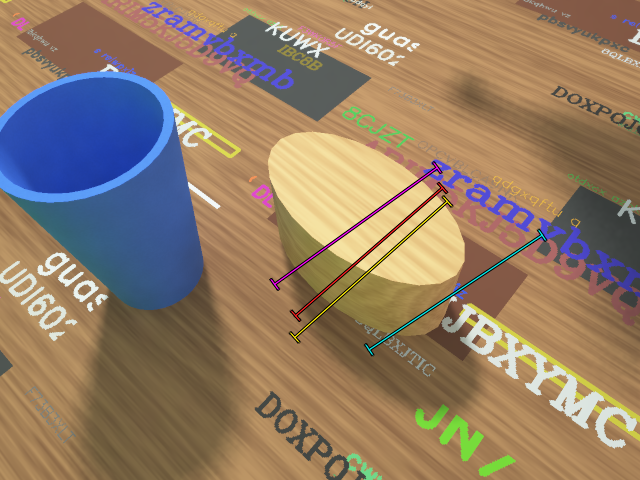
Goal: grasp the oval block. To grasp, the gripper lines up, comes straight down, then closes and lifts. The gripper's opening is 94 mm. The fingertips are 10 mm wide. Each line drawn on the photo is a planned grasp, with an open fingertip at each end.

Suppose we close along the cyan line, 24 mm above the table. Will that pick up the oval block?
No.
